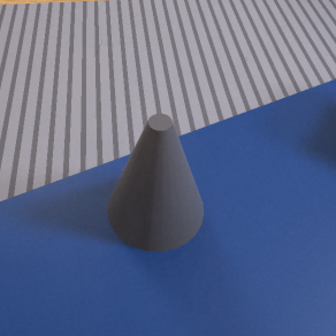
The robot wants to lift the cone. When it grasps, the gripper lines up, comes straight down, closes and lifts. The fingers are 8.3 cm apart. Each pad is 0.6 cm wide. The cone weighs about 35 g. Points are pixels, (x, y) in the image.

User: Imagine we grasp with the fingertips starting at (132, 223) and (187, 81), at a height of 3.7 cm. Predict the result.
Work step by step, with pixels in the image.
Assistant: Way in: clear.
The fingers overlap it by 2.1 cm from their tips.
Width at the pads: 2.1 cm
Once gripped, the pads press on it about 20° from head-on.
Weight: about 35 g
Center of mass: (156, 185), 0.0 cm horizontally from the middle of where it's gripped
The pads can hold that.
Answer: It's held firmly, and lifts cleanly.
